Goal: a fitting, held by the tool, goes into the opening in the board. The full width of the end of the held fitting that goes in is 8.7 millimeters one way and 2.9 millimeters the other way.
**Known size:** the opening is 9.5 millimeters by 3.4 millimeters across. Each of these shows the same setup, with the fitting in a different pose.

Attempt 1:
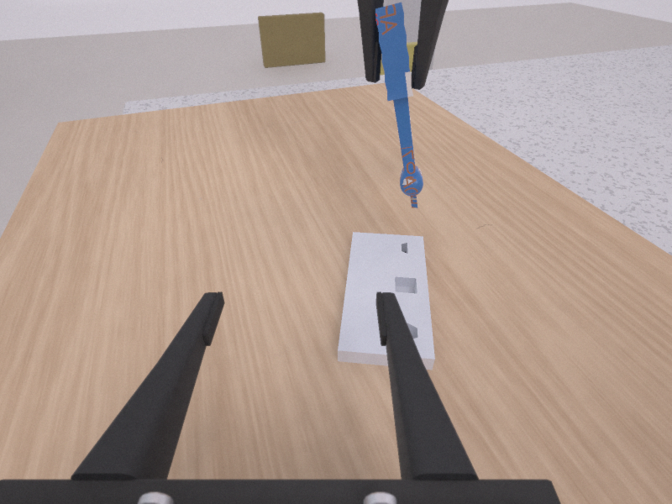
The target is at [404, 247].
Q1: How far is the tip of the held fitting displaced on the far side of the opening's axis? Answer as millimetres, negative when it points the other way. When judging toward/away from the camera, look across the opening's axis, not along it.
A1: -3.0
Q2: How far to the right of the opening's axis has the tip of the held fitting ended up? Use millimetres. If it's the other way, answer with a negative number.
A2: 1.9

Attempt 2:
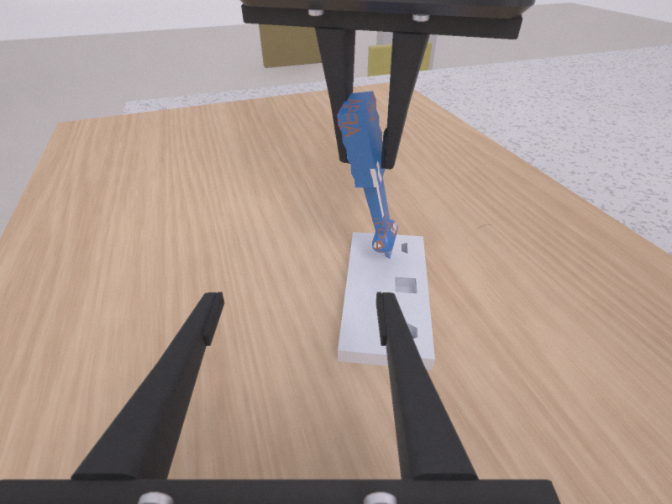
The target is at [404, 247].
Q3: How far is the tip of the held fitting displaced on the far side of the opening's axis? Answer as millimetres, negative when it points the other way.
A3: -8.8
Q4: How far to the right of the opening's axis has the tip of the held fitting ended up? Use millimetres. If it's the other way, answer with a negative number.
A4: -7.7

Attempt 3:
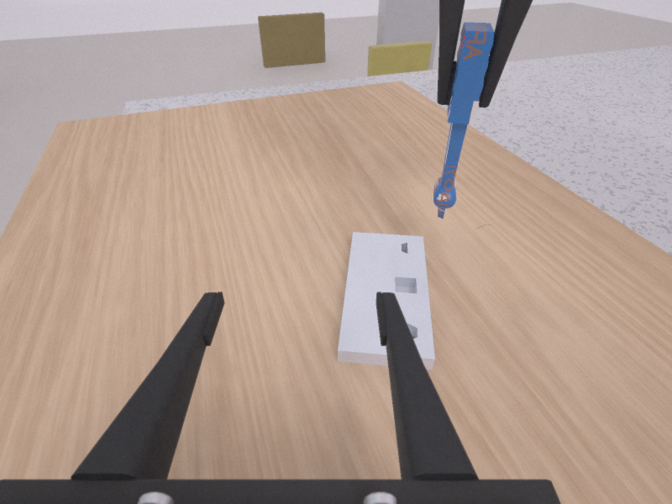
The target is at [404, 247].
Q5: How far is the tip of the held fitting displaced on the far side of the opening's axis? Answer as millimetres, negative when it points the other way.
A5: 5.4
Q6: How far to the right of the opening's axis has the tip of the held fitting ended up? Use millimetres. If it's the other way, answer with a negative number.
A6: 15.2

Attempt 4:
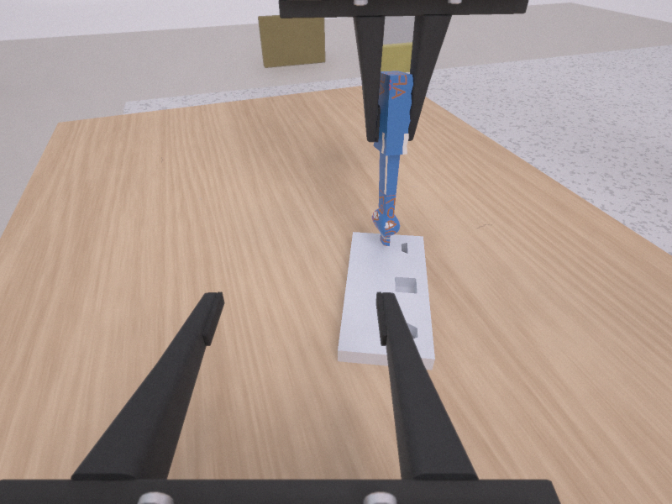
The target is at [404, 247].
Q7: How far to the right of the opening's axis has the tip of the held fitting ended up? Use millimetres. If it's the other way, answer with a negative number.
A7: -11.0

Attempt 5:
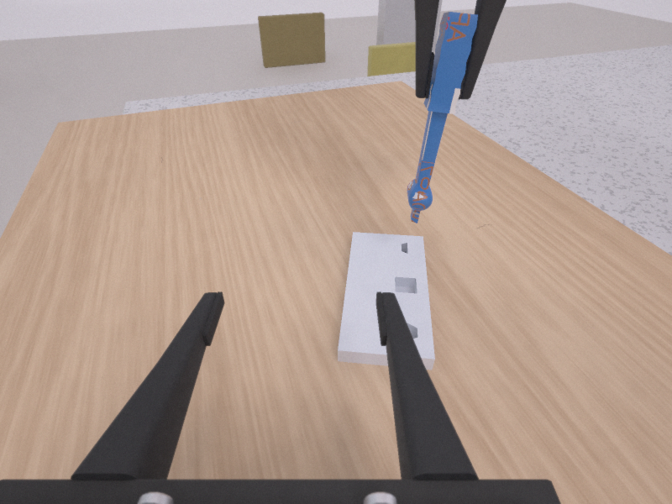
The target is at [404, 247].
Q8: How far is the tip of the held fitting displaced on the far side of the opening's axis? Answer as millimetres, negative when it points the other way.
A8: -10.7
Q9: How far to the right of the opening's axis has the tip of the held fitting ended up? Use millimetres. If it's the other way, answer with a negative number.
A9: 2.5

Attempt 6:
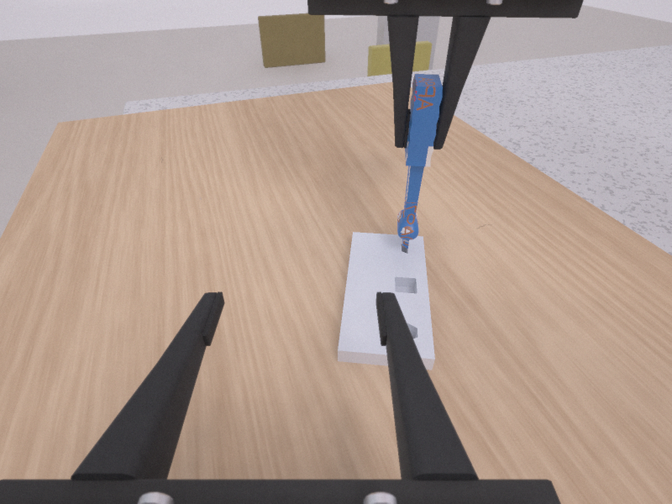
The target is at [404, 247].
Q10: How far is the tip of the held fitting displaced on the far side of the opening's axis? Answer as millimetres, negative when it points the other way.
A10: 0.0
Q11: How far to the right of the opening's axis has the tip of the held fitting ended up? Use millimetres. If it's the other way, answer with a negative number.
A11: 0.0

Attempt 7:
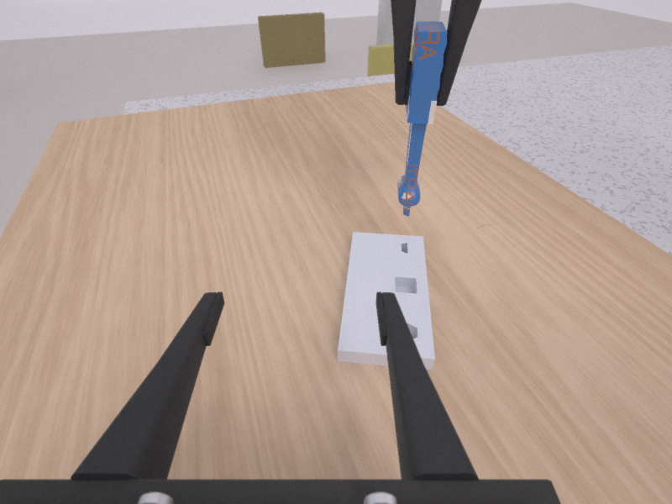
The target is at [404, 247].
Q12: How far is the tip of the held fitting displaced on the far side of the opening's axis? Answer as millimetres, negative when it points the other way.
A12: 2.7
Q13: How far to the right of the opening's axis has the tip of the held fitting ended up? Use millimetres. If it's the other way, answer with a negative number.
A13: -1.8

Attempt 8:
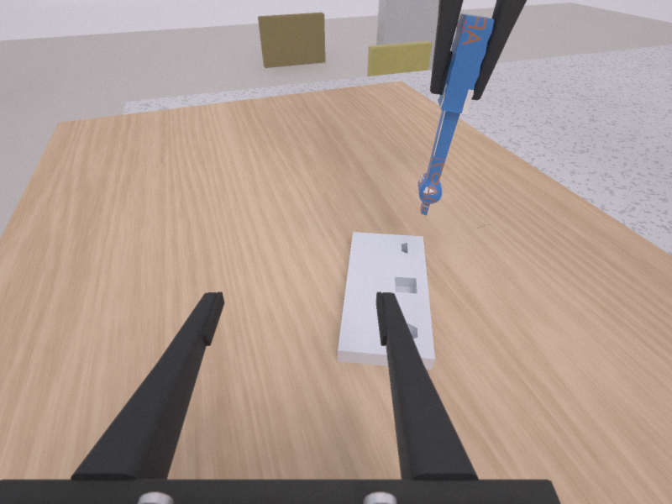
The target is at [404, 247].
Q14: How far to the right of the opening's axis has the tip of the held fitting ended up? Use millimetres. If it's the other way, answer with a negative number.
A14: 6.7
